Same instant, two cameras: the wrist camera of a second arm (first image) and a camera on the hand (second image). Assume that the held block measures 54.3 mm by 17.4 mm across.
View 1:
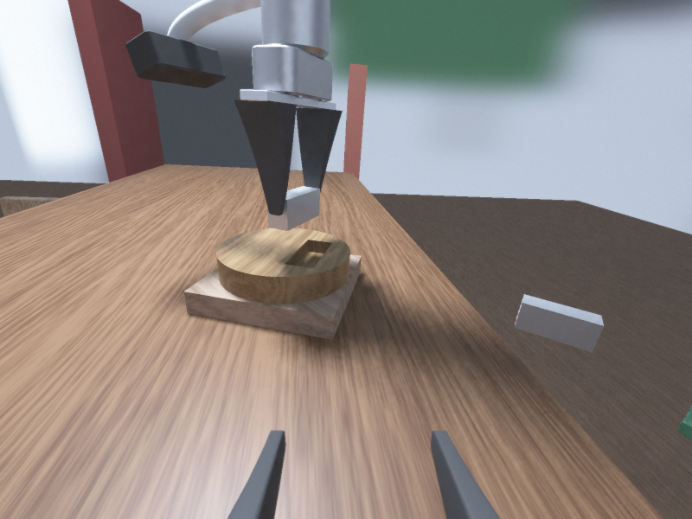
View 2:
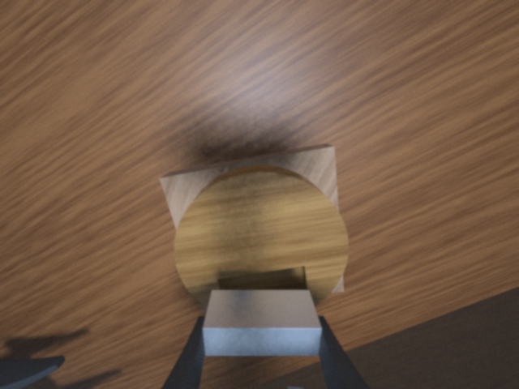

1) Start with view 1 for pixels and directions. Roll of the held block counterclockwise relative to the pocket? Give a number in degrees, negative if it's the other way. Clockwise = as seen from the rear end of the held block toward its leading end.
-10

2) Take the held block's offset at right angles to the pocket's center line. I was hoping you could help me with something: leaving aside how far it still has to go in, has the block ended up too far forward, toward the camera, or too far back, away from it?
back

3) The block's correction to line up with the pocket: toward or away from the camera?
Toward
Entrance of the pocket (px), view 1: (310, 252)
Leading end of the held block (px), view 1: (295, 220)
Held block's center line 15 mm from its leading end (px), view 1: (295, 203)
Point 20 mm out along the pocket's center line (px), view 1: (310, 230)
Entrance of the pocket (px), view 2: (263, 286)
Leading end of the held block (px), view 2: (260, 302)
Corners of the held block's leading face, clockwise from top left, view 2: (211, 290), (308, 290), (306, 314), (213, 314)
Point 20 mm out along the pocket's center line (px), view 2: (264, 309)
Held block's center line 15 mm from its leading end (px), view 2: (261, 325)
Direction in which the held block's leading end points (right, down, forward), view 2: [0.00, -0.32, 0.95]
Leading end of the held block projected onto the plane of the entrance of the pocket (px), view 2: (258, 271)
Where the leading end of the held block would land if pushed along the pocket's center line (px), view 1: (295, 250)
